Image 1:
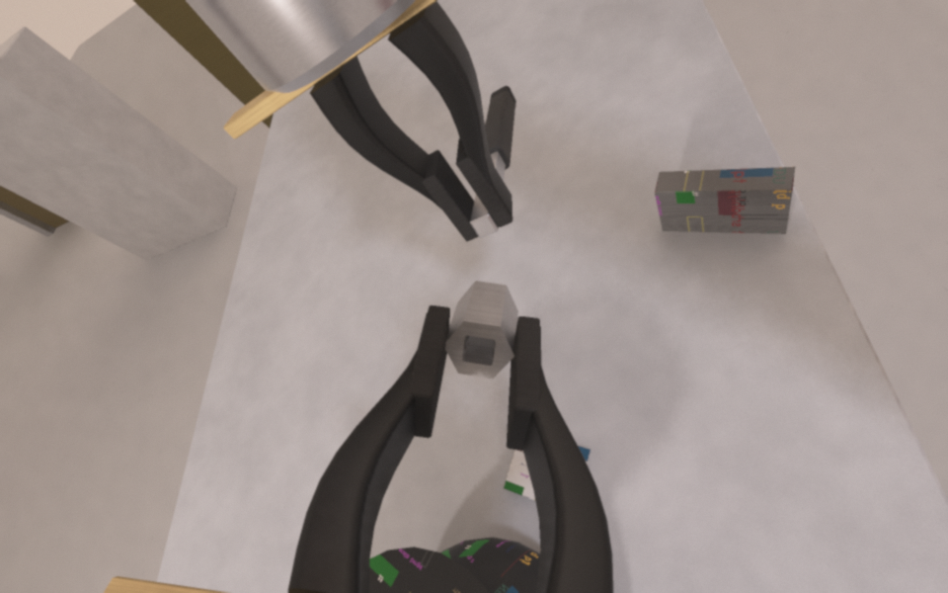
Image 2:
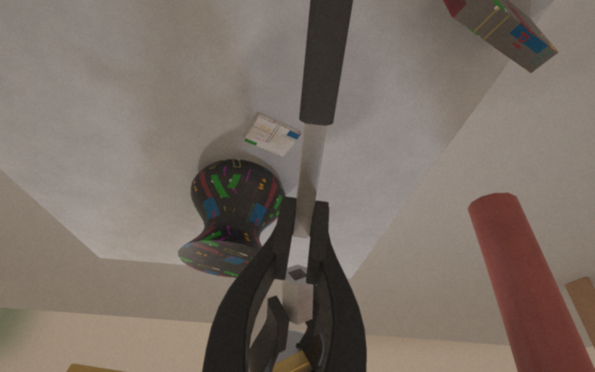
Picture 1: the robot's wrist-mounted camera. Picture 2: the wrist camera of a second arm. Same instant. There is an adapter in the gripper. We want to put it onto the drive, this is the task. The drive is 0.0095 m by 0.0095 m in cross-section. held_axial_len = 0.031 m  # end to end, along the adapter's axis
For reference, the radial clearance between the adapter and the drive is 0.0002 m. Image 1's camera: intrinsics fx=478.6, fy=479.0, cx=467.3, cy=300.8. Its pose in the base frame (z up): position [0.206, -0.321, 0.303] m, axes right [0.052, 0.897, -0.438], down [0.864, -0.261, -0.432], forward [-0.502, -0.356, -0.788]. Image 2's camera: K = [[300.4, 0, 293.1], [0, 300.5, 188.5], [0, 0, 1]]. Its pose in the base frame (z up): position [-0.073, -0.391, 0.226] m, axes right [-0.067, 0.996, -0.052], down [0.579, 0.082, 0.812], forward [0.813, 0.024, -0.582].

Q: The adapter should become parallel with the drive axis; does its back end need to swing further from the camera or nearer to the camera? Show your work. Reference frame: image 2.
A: Leading end at [297, 274]
30 mm back along its center line: [297, 311]
If it were straight, that would be at [294, 302]
The difference has a component of 8.6 px nearer to the camera
At about 1.26 px/mm, that's 8.6 / 1.26 = 6.8 mm
Its back end leans asin(6.8 / 30) = 13° that way, so its leading end points further from the camera
=> Further

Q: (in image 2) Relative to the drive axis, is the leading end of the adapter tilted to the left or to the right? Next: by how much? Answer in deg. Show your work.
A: Leading end at [297, 274]
30 mm back along its center line: [297, 311]
If it were straight, that would be at [294, 302]
The difference has a component of 4.4 px to the right
At about 1.44 px/mm, that's 4.4 / 1.44 = 3.1 mm
Its back end leans asin(3.1 / 30) = 6° that way, so its leading end points to the left
=> Left, 6 degrees

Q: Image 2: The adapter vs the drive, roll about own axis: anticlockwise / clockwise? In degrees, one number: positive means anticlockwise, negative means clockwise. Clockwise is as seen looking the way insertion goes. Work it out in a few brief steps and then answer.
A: Across its leading end, its midline runs from [283, 279] to [311, 269]
Matched to the drive, that would run from [281, 273] to [314, 275]
So it's rolled about 34° clockwise
=> -34

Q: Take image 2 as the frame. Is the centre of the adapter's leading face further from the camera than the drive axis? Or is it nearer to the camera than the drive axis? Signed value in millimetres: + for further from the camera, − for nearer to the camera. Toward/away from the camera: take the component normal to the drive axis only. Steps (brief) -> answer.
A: Image 2: leading end at [297, 274], drive at [301, 233]
Image 1: leading end at [487, 306], drive at [484, 227]
Let g be the gap along the axis, d the offset away from image 2's camera, and s the offset to the right in image 2
s ≈ 1.0 mm
In image 2 it looks 26.6 mm out along the axis: 0.75 g - 0.67 d = 26.6
In image 1 it looks 28.6 mm out along the axis: 0.54 g + 0.68 d - 0.5 s = 28.6
Solving: g = 43.1 mm, d = 8.6 mm
=> 8.6
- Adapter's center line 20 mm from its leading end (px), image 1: [482, 333]
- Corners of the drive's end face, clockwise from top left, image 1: [471, 224], [487, 217], [496, 231], [480, 238]
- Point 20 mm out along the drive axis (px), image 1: [479, 254]
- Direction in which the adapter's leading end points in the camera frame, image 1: [0.13, -0.45, 0.89]
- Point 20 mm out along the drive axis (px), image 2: [298, 258]
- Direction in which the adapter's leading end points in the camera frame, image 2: [0.00, -0.94, -0.34]
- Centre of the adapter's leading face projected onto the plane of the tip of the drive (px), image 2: [304, 223]
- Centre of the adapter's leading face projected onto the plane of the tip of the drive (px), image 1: [495, 241]

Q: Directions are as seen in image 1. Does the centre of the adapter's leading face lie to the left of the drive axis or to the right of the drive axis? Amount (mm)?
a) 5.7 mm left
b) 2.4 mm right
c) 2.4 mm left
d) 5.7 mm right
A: d

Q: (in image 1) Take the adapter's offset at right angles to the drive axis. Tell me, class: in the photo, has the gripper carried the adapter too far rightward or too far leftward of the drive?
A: It has carried it too far rightward.

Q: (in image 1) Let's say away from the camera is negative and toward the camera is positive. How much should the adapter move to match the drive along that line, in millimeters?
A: +6.4 mm

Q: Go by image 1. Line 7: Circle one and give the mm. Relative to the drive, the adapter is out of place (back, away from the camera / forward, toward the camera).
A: Back, away from the camera, 6.4 mm
